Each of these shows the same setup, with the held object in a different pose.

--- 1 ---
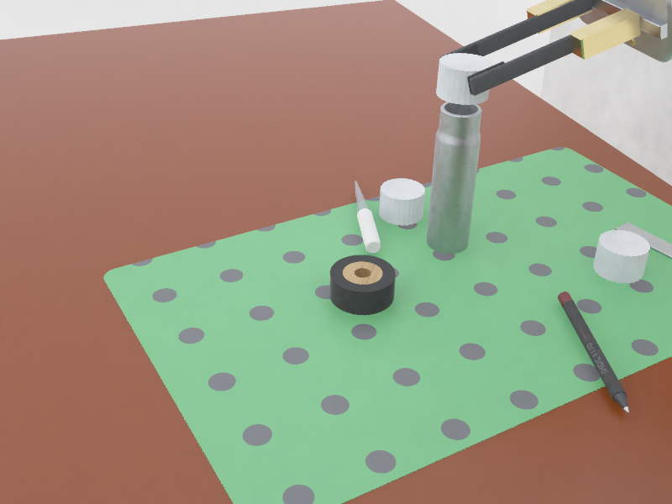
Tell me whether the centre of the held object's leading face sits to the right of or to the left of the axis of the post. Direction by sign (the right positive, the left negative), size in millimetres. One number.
-0.3
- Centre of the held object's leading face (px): (462, 94)
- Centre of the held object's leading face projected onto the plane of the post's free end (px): (460, 109)

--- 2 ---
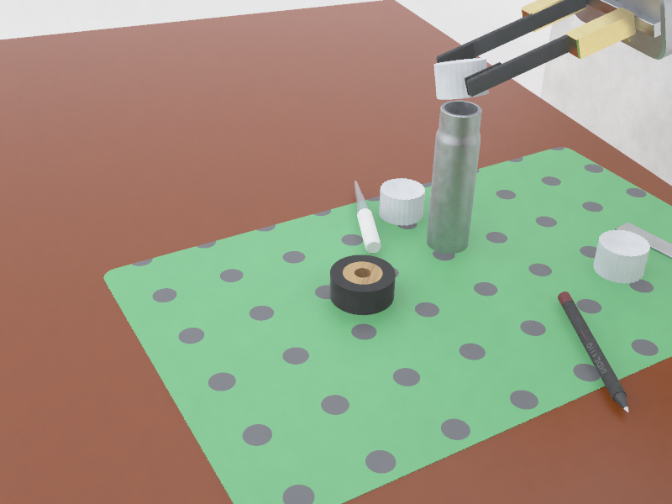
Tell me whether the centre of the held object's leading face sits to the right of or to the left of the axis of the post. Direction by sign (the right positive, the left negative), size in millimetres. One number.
0.1
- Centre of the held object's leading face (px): (462, 95)
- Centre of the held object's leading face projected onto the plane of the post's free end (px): (461, 106)

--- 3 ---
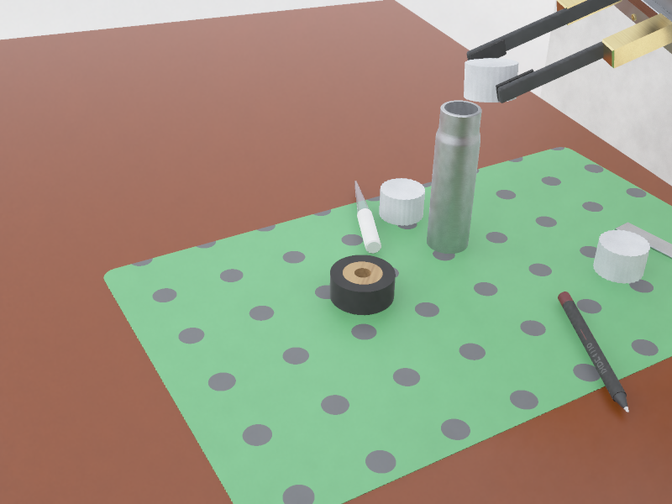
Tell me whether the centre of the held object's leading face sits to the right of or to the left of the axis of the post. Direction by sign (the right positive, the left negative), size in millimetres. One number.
18.7
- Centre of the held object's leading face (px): (489, 97)
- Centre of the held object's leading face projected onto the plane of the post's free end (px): (488, 111)

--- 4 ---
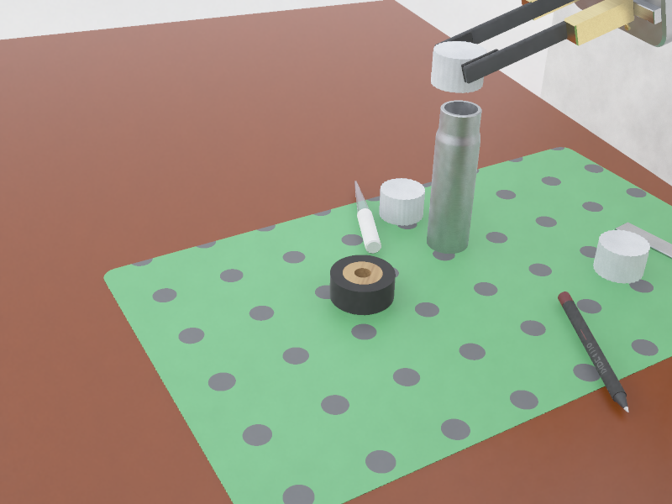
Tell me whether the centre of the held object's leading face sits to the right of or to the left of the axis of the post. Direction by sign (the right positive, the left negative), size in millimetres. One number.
-4.7
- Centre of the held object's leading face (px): (456, 83)
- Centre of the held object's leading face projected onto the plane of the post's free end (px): (454, 106)

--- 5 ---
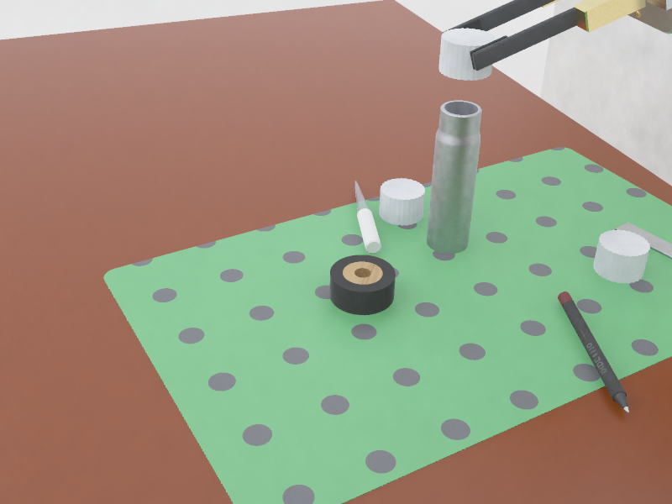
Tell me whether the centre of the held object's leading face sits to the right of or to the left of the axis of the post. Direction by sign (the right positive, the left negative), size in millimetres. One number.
0.0
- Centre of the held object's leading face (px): (465, 70)
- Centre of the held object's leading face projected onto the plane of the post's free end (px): (461, 108)

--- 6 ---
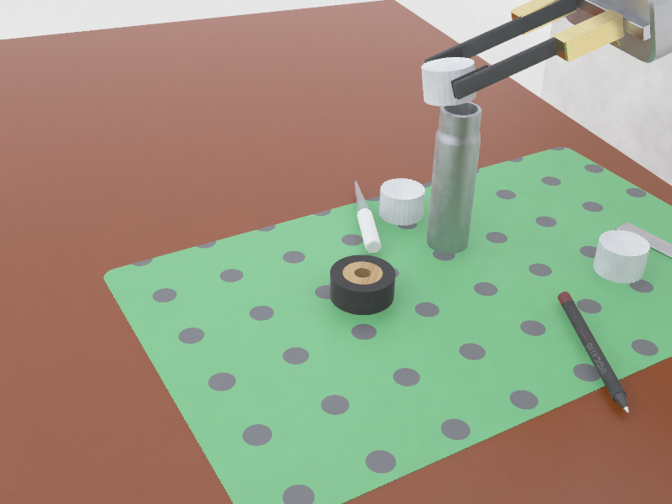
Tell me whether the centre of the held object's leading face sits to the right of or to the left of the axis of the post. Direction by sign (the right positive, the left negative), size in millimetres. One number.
-8.4
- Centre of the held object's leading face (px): (449, 97)
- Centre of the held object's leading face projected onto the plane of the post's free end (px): (448, 110)

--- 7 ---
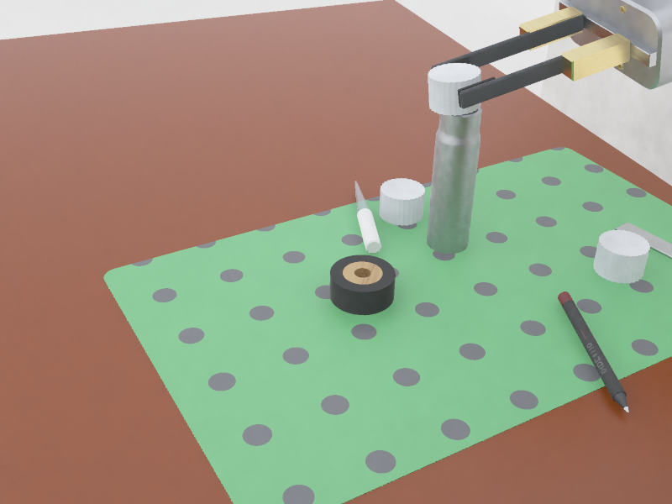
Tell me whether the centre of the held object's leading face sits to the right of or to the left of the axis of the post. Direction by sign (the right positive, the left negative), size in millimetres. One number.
-4.3
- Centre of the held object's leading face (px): (455, 104)
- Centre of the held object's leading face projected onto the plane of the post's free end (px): (454, 110)

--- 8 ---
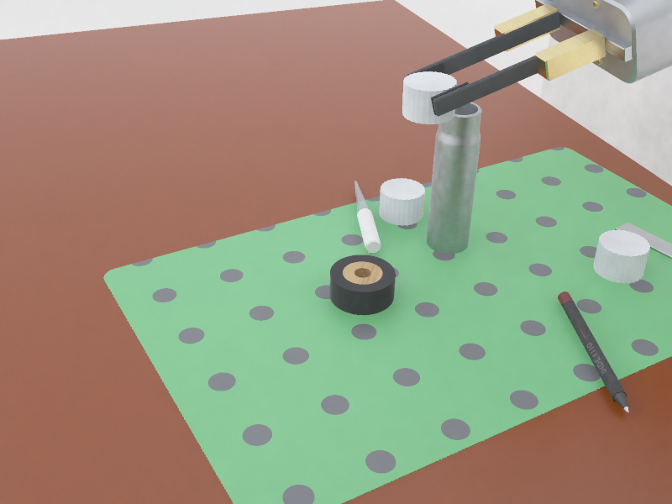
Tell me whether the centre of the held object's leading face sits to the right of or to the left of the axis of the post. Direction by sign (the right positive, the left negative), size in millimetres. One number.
-22.0
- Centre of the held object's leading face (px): (428, 113)
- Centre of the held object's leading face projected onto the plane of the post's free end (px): (428, 114)
